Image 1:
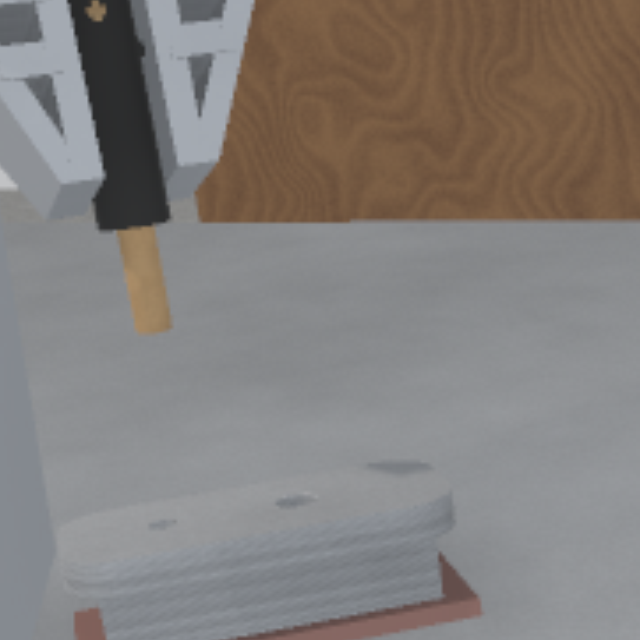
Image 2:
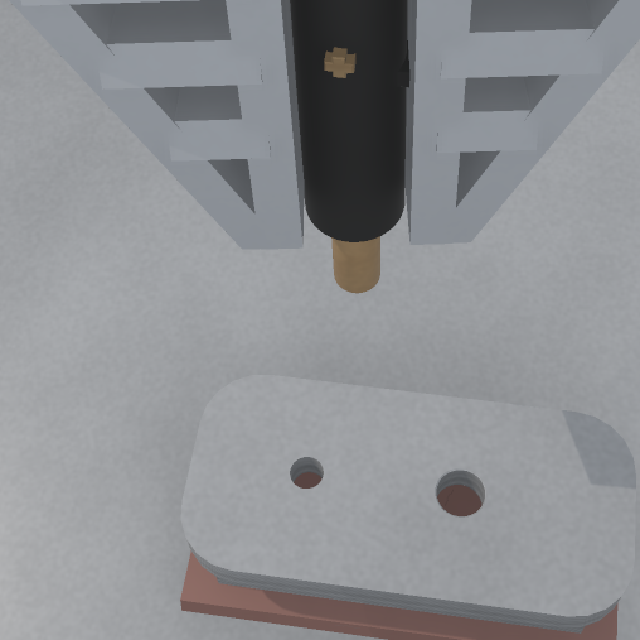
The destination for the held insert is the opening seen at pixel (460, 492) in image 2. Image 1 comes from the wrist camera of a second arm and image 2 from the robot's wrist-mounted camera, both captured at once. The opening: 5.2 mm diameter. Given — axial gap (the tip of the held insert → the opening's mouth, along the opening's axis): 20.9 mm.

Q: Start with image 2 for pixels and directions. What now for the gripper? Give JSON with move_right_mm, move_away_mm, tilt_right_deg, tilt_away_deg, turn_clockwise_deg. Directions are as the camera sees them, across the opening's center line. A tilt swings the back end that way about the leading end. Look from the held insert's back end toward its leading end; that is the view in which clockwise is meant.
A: {"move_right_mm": 11.9, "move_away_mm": -14.0, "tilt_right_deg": 0, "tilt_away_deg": 0, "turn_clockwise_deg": 0}
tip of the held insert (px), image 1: (154, 330)
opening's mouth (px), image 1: (296, 500)
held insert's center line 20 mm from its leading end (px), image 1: (122, 160)
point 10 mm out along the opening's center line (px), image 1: (284, 420)
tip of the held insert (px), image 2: (357, 274)
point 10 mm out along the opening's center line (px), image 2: (467, 456)
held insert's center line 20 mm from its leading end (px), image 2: (353, 150)
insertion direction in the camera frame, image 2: [0.02, 0.52, 0.85]
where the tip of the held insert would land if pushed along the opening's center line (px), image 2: (360, 369)
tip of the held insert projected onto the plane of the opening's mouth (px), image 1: (185, 492)
